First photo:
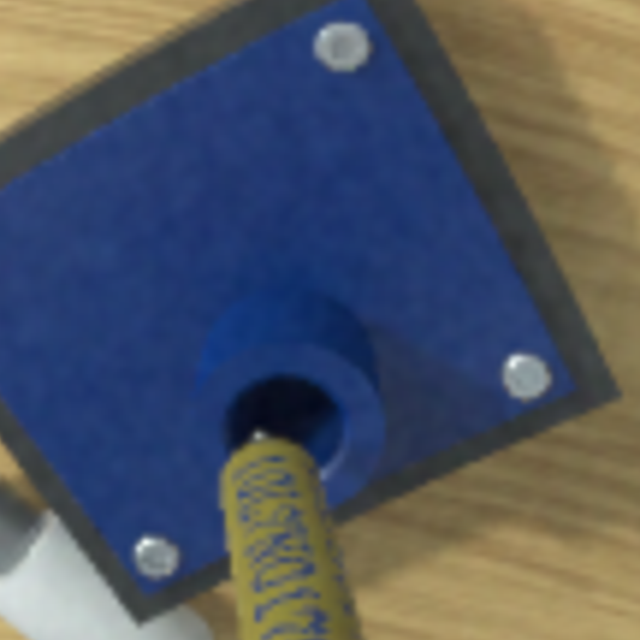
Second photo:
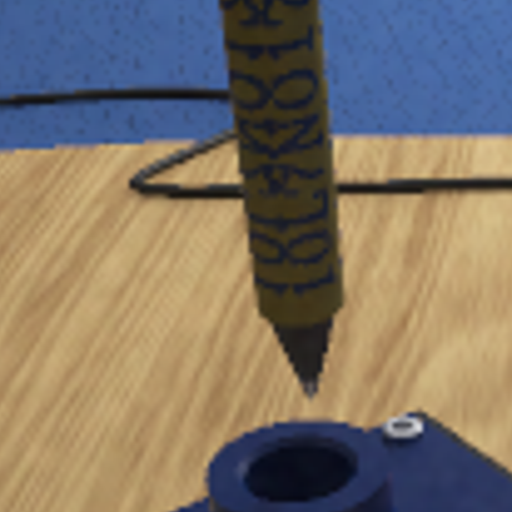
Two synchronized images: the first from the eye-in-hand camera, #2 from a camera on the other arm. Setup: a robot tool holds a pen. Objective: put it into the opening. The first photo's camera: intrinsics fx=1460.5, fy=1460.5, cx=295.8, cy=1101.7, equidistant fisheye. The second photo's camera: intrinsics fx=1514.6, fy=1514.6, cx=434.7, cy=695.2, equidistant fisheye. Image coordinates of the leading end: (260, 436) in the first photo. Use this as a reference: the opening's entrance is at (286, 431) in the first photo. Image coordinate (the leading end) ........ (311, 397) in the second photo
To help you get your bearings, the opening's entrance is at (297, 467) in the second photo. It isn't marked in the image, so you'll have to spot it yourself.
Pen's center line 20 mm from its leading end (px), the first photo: (275, 506)
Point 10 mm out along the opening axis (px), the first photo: (285, 462)
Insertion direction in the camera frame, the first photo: [0.00, -0.74, 0.67]
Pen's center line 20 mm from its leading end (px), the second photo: (296, 262)
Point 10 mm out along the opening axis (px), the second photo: (289, 401)
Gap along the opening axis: 8.5 mm
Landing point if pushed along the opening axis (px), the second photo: (317, 453)
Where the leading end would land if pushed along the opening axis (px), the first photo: (262, 411)
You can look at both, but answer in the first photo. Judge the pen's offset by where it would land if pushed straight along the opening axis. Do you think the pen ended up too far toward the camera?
Yes
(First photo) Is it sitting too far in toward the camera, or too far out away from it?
Too far in toward the camera
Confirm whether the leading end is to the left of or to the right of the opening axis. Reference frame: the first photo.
Left
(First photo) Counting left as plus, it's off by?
3.1 mm
